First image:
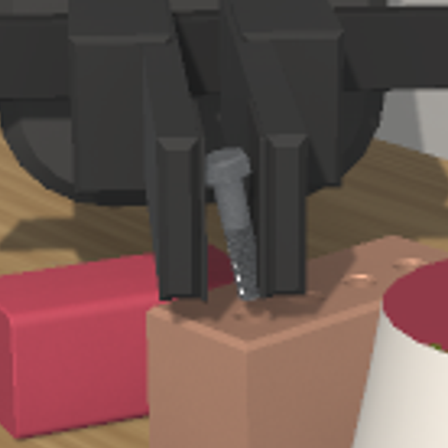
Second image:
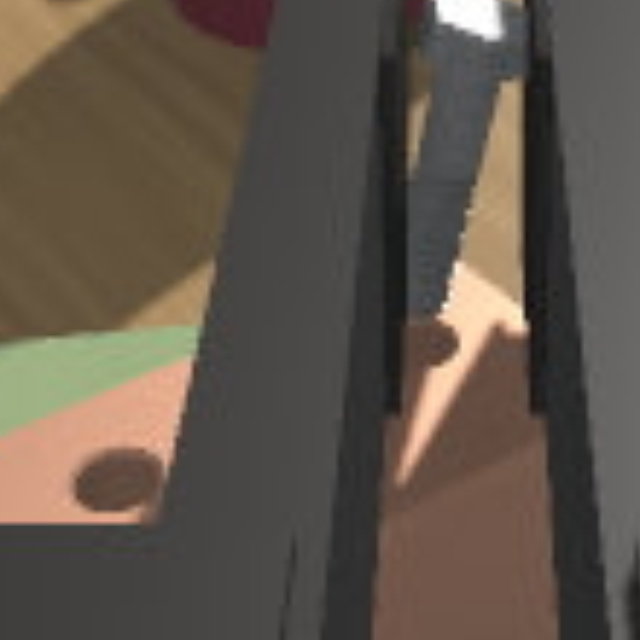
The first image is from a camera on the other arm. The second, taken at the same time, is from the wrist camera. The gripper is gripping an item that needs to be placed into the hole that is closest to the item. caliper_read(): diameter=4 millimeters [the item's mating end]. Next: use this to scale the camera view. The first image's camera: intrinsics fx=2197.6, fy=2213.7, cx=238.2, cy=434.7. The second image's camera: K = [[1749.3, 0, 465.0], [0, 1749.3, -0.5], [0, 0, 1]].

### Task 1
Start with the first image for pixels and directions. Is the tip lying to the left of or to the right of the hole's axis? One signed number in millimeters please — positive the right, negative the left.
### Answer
+0.1

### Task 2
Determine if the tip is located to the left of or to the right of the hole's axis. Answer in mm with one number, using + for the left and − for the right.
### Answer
-0.1
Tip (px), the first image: [252, 295]
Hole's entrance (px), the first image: [252, 315]
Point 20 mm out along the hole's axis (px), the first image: [251, 171]
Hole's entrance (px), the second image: [416, 342]
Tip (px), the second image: [415, 300]
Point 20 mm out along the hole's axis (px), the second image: [412, 53]
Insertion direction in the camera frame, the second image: [0.00, 0.90, 0.43]
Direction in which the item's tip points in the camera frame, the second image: [-0.21, 0.89, 0.42]
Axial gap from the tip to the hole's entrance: 2.9 mm
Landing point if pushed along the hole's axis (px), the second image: [416, 340]
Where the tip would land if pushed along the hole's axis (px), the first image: [252, 315]
